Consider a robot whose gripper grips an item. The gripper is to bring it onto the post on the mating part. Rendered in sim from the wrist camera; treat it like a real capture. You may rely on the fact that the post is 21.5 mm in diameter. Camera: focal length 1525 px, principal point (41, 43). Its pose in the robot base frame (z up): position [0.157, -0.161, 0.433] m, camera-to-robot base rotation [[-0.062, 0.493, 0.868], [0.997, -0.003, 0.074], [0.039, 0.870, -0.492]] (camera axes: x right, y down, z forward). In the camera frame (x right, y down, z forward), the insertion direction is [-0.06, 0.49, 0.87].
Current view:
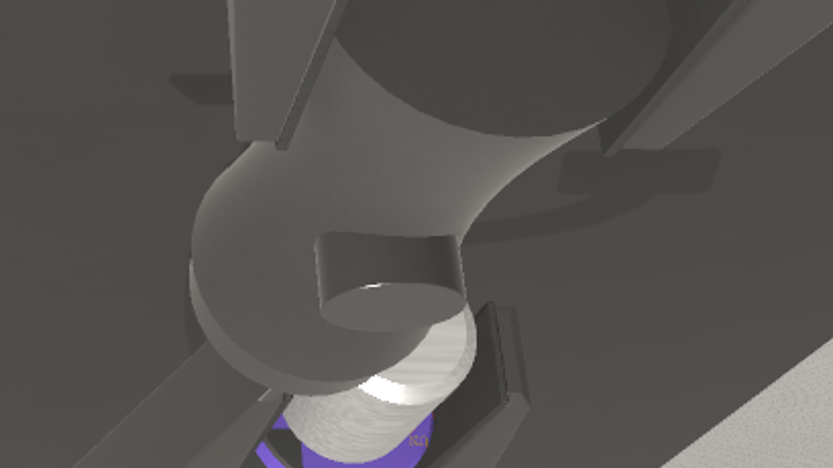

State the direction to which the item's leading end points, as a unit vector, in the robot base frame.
[1.00, 0.00, -0.01]
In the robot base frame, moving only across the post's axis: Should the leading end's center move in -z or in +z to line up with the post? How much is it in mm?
-z, 2.6 mm
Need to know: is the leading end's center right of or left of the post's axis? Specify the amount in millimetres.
left, 19.4 mm
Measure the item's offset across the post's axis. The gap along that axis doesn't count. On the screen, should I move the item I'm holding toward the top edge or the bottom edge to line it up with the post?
top
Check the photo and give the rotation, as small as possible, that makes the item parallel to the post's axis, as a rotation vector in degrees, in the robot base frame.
[0, 0, 0]
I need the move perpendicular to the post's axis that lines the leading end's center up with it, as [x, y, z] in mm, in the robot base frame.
[0.0, 19.5, -2.6]
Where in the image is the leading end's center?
(300, 286)
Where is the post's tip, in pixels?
(403, 323)
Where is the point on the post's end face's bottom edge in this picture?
(411, 385)
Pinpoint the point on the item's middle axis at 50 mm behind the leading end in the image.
(412, 101)
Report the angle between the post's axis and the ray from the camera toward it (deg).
25 degrees
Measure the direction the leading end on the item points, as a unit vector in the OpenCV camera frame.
[-0.06, 0.49, 0.87]
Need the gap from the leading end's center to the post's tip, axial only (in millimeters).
22.1 mm
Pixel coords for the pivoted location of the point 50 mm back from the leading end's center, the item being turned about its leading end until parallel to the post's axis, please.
(411, 100)
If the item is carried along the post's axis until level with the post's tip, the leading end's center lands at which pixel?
(265, 343)
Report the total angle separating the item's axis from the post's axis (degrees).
0 degrees
